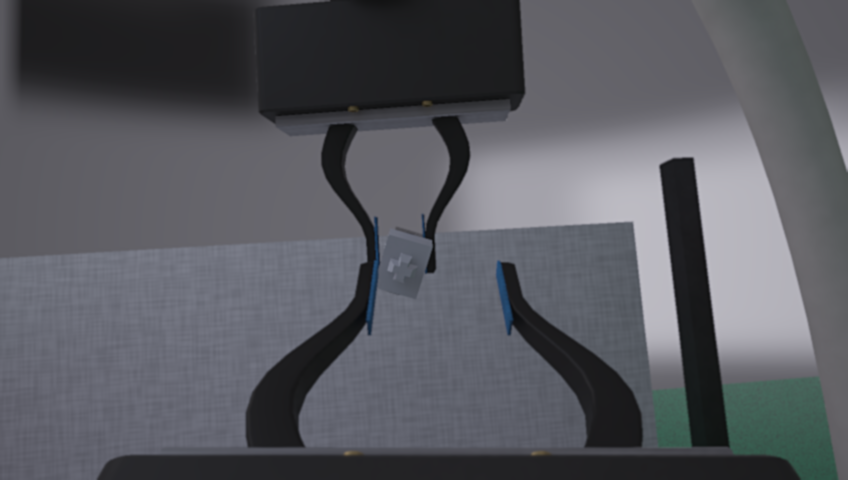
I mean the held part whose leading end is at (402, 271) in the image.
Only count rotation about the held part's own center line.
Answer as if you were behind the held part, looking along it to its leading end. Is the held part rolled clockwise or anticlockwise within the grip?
Anticlockwise
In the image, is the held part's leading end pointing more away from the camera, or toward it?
Toward
